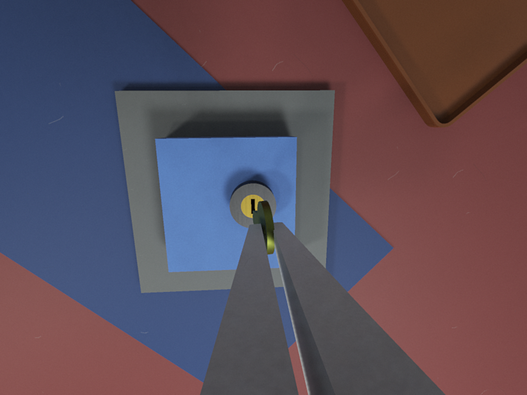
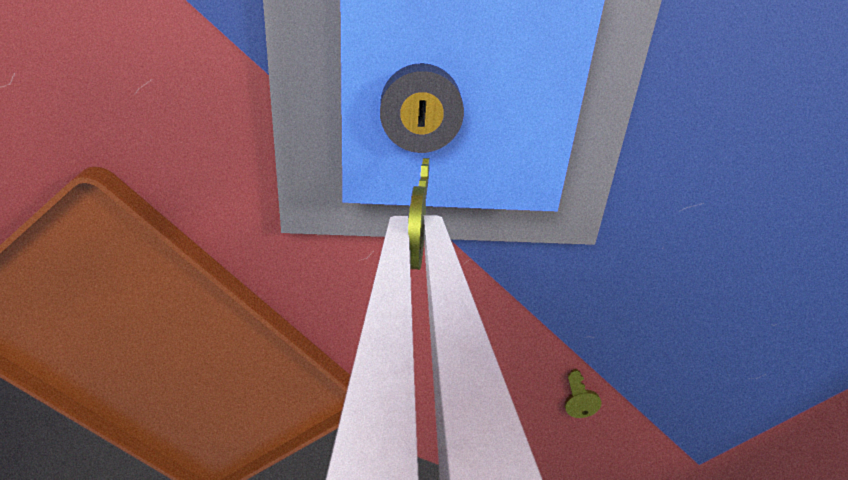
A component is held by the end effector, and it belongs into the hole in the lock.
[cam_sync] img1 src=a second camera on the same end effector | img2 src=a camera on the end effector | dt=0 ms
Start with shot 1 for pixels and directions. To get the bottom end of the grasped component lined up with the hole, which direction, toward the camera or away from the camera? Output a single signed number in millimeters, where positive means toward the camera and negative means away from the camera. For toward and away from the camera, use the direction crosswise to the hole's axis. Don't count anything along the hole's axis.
-3
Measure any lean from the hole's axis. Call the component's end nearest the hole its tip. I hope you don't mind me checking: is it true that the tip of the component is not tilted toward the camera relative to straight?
Yes
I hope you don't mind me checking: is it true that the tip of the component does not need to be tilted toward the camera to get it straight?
No
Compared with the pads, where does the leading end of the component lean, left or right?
Left
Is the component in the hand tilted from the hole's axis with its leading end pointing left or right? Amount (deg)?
Left, 7°
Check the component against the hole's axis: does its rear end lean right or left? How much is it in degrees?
Right, 7°
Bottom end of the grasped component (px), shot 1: [254, 218]
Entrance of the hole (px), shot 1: [253, 206]
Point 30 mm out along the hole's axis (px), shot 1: [255, 222]
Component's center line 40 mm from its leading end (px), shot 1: [270, 231]
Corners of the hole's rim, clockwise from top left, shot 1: [250, 198], [254, 198], [255, 213], [251, 213]
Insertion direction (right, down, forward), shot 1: [-0.06, -0.25, 0.97]
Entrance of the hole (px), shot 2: [422, 113]
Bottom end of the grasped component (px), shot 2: [426, 161]
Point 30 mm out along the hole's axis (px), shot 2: [425, 147]
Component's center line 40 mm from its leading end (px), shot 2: [413, 256]
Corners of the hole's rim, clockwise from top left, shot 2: [419, 99], [426, 100], [424, 127], [417, 126]
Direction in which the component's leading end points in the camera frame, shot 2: [0.09, -0.68, 0.73]
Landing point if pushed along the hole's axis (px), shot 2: [422, 121]
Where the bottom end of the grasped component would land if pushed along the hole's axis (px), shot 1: [252, 201]
